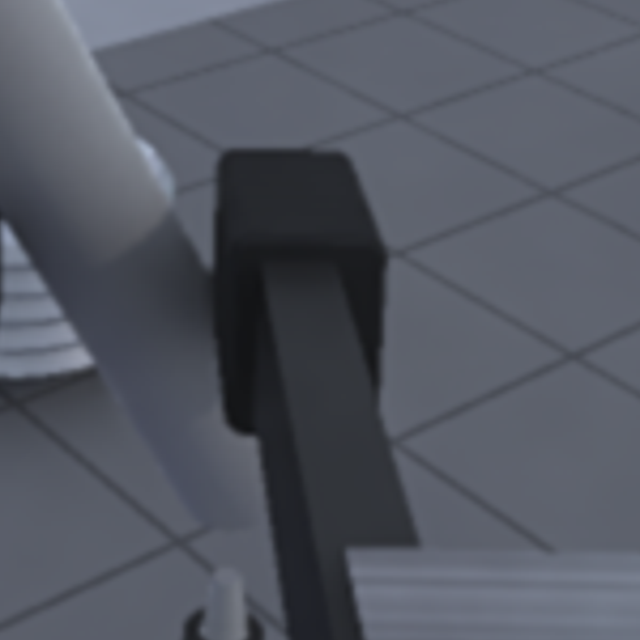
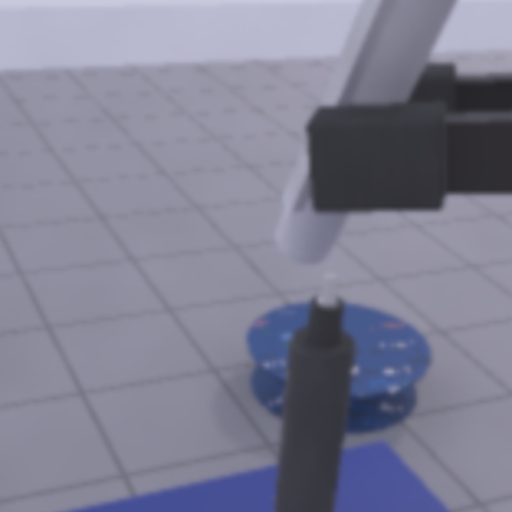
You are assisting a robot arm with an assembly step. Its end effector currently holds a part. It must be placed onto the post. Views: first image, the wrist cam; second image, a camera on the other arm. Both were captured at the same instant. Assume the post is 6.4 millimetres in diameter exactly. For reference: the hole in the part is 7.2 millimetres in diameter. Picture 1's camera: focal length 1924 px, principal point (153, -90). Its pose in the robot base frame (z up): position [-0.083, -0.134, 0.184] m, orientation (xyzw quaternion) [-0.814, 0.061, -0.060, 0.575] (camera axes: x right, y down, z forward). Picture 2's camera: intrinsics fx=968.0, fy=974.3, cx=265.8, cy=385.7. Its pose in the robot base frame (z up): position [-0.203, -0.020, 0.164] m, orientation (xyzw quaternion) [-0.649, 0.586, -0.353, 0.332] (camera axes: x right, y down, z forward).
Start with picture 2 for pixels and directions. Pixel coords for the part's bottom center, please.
(303, 241)
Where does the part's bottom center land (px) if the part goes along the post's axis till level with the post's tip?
(300, 267)
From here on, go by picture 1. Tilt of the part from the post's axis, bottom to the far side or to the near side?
Far side
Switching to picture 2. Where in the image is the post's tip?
(330, 275)
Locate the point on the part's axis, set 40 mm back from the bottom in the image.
(390, 52)
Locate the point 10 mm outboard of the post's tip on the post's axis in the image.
(337, 219)
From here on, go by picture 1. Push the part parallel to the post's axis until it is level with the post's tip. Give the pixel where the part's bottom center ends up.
(240, 528)
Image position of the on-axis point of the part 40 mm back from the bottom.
(19, 93)
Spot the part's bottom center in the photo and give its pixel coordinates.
(243, 473)
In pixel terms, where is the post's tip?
(226, 575)
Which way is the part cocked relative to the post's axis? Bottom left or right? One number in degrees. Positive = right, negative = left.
21
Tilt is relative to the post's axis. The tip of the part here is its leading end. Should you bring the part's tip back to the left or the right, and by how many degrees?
The left, 21°
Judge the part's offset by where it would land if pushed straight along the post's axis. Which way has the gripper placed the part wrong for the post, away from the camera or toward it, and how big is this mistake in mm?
Away from the camera, 5.4 mm.
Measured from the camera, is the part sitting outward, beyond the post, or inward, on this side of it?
Outward
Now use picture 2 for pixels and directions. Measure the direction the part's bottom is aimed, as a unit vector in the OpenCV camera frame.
[-0.25, 0.49, 0.83]
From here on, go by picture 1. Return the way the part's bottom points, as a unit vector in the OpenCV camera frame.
[0.36, 0.74, 0.57]
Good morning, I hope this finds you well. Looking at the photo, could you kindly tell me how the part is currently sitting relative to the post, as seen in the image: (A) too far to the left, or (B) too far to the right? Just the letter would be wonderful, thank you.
B
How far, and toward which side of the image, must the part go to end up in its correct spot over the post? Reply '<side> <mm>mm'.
left 0.8mm
